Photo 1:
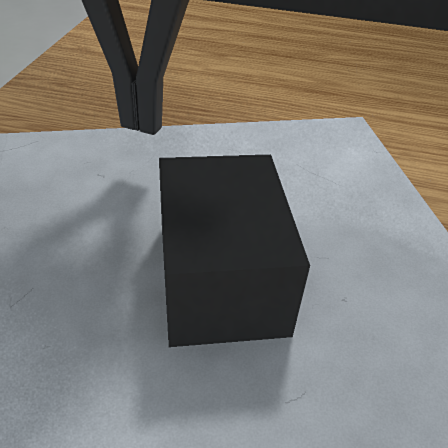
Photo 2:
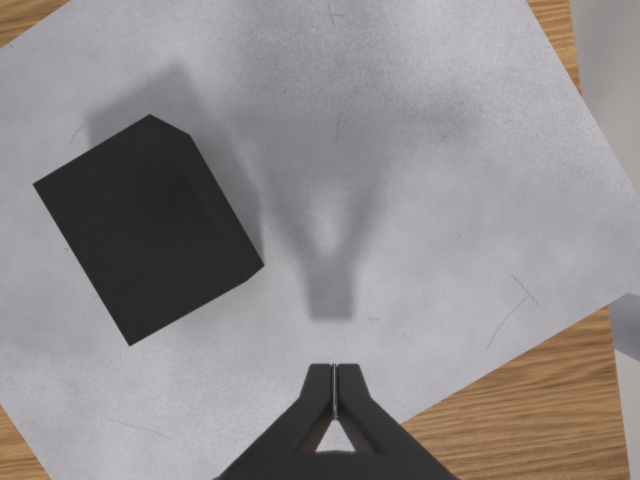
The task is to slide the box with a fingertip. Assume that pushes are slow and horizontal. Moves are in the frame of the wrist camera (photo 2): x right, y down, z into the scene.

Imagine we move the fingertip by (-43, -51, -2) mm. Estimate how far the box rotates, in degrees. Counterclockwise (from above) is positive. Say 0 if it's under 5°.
12

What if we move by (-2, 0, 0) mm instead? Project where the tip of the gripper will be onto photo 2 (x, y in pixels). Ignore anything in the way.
(329, 375)

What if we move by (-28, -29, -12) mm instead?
(258, 304)

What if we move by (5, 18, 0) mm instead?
(346, 423)
